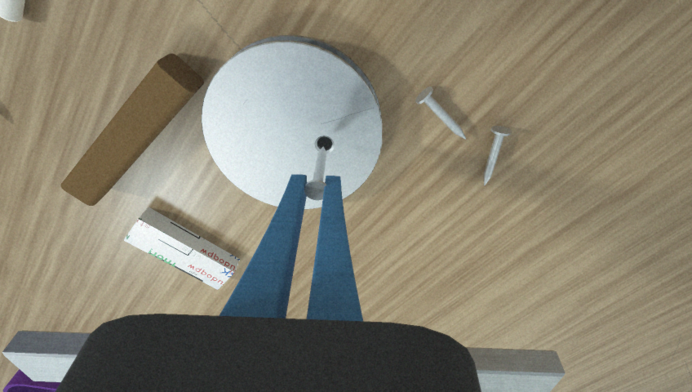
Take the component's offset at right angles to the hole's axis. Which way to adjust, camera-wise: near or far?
Far.

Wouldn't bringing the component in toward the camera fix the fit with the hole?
No

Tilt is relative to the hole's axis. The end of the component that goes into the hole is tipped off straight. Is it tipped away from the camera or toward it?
toward
